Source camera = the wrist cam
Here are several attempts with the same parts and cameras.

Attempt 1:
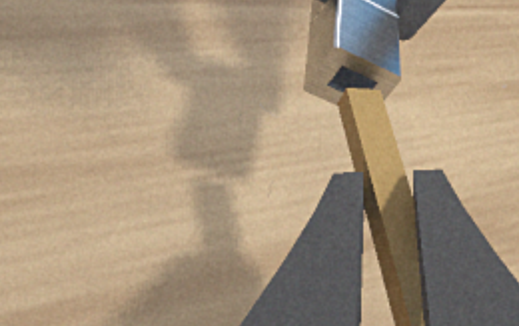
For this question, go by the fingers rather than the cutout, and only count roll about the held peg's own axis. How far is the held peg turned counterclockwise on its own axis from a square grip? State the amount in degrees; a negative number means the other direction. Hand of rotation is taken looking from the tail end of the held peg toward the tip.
-25
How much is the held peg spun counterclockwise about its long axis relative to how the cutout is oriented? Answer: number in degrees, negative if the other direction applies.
+10
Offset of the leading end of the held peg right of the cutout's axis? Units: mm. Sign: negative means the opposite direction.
+1.4
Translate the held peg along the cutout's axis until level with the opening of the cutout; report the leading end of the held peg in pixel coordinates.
(359, 83)
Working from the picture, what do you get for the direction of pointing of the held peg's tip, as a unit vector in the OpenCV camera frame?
[-0.27, -0.78, 0.57]

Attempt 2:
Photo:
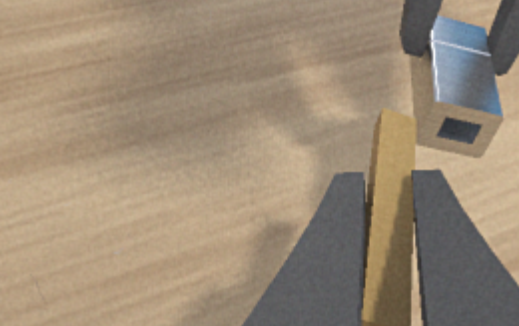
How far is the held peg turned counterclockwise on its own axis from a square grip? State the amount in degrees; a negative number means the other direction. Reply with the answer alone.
-21
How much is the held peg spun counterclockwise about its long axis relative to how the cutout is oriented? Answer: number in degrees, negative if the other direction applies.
-2
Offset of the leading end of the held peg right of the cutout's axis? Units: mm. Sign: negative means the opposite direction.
-14.2
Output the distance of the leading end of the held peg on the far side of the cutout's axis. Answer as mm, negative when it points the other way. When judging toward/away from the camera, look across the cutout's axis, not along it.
-7.5
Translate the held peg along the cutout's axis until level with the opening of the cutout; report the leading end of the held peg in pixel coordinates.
(394, 112)
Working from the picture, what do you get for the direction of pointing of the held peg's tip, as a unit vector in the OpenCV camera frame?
[0.01, -0.52, 0.86]
